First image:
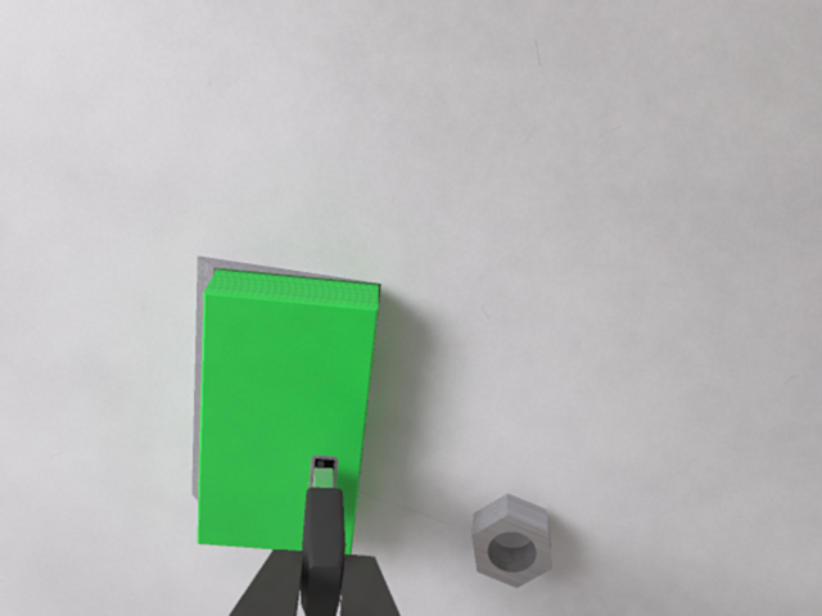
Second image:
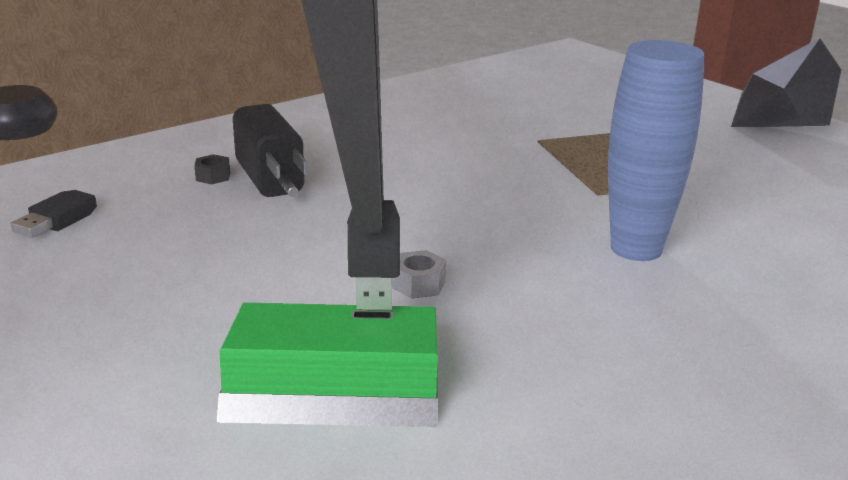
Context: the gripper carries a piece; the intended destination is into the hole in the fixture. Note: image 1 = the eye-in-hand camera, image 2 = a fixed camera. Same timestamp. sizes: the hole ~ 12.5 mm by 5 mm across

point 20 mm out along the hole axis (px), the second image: (372, 260)
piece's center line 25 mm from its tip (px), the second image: (374, 237)
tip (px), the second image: (374, 307)
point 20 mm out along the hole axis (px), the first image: (317, 531)
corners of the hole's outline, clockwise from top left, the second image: (354, 311), (390, 312), (390, 318), (353, 317)
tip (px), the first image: (321, 489)
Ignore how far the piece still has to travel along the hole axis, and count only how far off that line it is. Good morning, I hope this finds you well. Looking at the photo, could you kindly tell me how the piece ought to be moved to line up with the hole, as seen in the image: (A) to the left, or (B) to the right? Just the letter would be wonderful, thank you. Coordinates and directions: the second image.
A
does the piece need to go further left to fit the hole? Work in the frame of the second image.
yes
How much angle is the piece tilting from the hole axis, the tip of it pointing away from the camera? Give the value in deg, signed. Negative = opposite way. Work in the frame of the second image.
-4.0
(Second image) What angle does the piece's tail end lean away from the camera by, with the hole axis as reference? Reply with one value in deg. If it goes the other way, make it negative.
4.0
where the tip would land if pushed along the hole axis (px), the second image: (374, 314)
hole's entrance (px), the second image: (372, 314)
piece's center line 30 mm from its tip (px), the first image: (322, 570)
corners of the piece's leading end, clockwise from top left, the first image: (314, 467), (333, 468), (329, 510), (310, 509)
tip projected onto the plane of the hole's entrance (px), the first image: (322, 483)
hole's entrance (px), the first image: (322, 480)
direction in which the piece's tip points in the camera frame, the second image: [-0.01, 0.97, 0.26]
